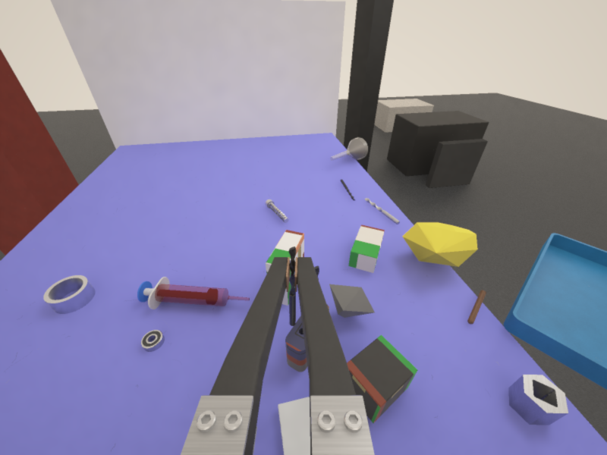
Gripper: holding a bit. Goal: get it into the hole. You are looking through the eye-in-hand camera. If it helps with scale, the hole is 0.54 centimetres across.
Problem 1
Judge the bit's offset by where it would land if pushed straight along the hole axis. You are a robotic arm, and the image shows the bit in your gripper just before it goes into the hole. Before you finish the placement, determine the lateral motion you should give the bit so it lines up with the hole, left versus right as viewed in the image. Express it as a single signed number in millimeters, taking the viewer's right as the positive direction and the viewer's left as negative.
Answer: +7.3 mm
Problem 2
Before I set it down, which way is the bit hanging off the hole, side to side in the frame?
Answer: Left
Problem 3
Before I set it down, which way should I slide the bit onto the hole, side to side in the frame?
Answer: Right
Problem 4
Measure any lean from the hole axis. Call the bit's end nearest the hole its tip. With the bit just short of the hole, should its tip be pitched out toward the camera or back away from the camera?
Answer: Back away from the camera
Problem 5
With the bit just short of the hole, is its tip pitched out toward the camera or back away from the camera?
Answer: Out toward the camera
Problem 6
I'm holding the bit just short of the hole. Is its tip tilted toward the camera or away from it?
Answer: Toward the camera.
